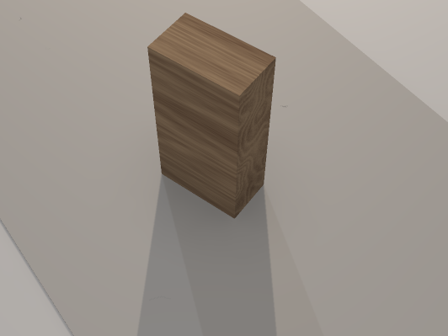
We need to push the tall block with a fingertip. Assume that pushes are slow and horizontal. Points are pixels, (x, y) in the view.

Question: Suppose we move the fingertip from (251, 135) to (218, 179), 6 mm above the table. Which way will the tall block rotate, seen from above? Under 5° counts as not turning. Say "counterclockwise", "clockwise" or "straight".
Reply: clockwise
